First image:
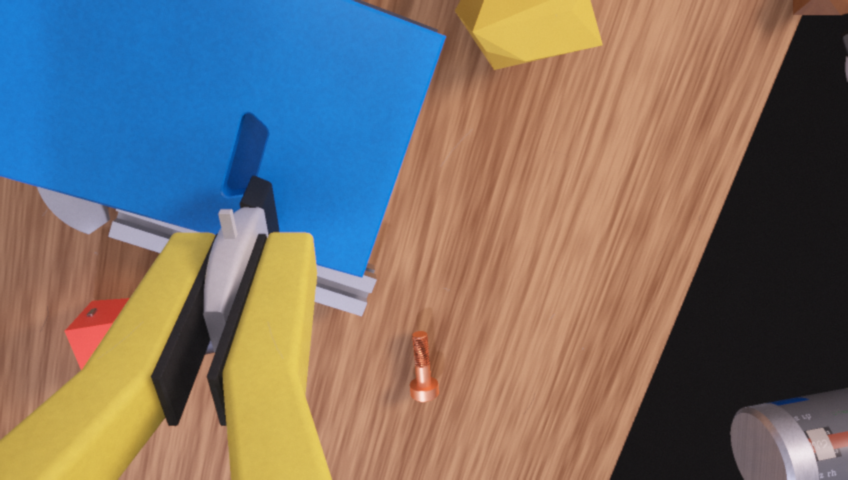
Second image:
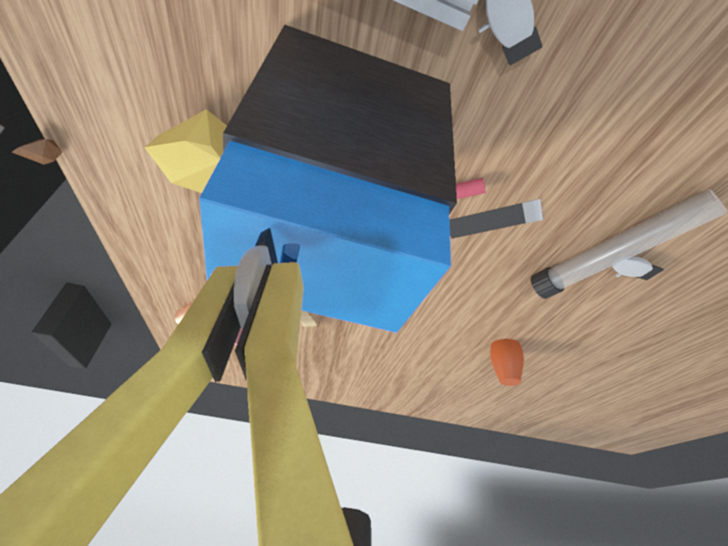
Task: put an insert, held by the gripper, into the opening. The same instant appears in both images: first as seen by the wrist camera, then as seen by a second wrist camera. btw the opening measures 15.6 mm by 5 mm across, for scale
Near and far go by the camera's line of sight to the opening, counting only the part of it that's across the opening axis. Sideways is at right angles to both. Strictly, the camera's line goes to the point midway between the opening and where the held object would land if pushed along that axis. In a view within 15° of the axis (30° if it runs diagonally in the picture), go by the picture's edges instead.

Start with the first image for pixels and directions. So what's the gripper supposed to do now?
Tilt the insert's tail end 8 degrees right and 19 degrees up in the image, pivoting on its tip. Roll it 21 degrees clockwise, as seen from its tail end. Move the insert 3 mm left and 8 mm up in the image. Then guide it straight in.
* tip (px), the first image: (267, 207)
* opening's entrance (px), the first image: (245, 158)
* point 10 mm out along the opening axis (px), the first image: (237, 169)
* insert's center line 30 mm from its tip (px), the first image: (221, 326)
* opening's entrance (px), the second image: (289, 258)
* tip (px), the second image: (269, 248)
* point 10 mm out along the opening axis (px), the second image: (282, 284)
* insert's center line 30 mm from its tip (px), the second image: (245, 314)
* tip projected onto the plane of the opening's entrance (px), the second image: (272, 240)
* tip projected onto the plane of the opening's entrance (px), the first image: (268, 202)
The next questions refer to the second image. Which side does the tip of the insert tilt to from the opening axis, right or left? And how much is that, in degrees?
0 degrees
